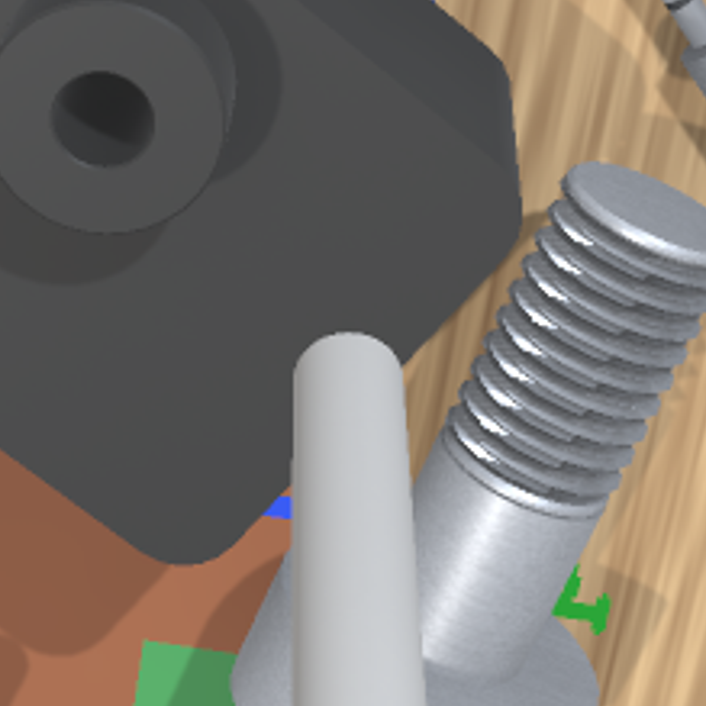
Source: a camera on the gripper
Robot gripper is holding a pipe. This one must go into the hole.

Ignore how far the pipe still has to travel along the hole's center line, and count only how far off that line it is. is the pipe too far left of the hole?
no
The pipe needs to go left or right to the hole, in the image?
Left
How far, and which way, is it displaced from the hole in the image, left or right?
24.0 mm right
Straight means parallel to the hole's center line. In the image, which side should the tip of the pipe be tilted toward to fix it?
Right
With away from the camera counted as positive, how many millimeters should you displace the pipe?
-3.0 mm
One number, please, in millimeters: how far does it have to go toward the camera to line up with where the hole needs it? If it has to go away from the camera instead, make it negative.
+3.0 mm
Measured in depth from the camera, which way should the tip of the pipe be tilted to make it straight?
Away from the camera
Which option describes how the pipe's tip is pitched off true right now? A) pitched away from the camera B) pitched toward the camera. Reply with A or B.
B
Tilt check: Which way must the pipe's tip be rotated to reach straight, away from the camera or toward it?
The tip must be rotated 3° away from the camera.
